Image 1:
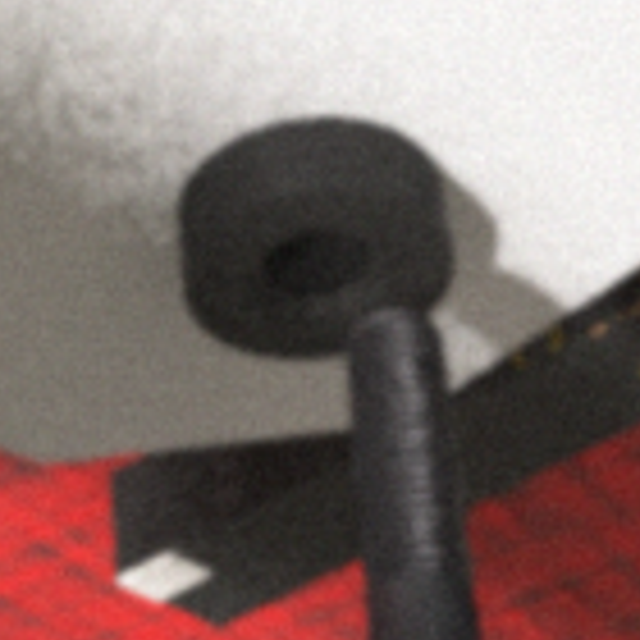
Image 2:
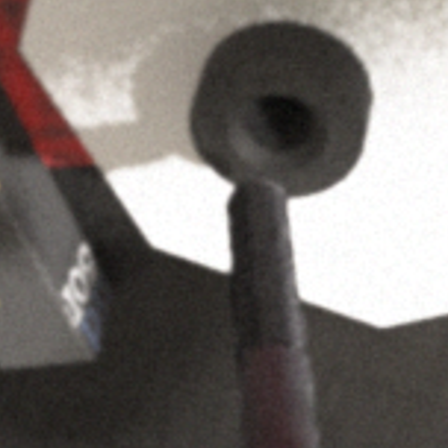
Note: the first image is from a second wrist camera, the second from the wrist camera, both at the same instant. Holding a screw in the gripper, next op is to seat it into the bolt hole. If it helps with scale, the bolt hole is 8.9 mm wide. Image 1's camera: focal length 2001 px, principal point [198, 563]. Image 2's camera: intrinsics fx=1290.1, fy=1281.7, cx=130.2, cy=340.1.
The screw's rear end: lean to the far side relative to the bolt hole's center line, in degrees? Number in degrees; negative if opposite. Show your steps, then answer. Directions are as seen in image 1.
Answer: If it were straight, the screw would be seen about 55° from end-on
It's seen about 42° from end-on
Its rear end leans 55 - 42 = 13° to the near side, so its tip points to the far side
=> -13
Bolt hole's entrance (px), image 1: [319, 280]
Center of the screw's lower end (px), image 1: [395, 345]
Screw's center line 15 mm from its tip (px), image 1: [408, 483]
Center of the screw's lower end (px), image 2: [256, 202]
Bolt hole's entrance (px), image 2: [276, 131]
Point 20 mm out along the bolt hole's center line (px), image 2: [248, 241]
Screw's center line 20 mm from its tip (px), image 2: [268, 323]
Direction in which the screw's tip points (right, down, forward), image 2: [0.00, -0.74, 0.67]
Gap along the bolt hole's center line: 7.5 mm
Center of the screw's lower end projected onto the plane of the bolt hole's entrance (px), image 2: [266, 163]
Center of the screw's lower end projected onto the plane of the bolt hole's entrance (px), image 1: [383, 269]
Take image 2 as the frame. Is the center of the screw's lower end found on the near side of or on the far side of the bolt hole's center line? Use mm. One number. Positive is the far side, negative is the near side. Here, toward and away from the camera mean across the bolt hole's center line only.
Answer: 5.2
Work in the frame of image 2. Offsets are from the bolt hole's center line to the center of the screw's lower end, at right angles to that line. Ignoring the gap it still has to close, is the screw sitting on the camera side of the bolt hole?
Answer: No
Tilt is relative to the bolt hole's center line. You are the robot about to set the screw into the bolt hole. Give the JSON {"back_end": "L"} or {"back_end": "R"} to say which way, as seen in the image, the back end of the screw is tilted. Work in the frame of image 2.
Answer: {"back_end": "R"}
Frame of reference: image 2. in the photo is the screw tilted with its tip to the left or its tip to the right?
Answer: left
